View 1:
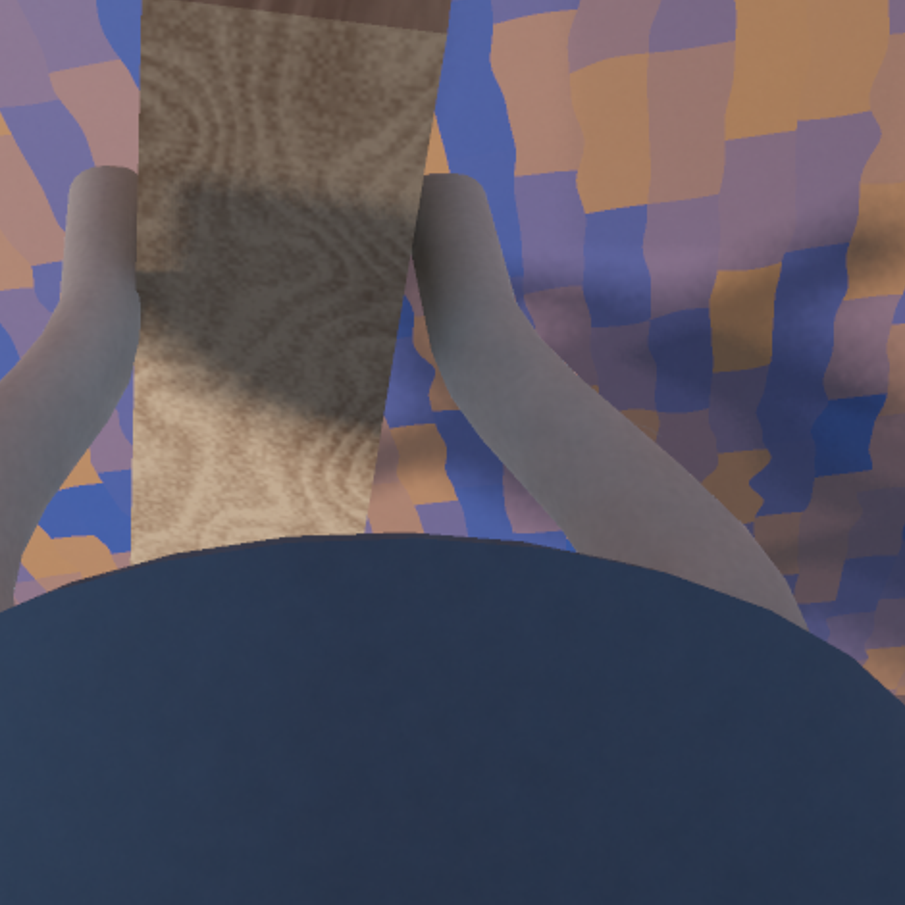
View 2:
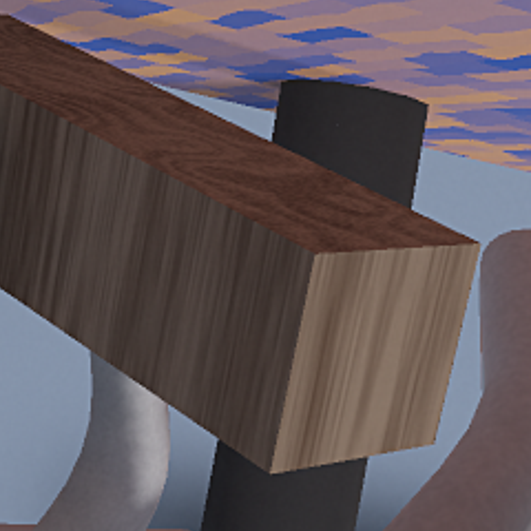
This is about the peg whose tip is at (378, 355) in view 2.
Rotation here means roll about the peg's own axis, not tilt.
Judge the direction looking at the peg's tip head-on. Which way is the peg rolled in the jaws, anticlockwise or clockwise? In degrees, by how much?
Anticlockwise, 12°

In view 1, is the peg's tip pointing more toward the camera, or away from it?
Away

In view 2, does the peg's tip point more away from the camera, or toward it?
Toward

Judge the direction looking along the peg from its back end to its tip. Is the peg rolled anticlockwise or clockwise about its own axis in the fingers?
Clockwise
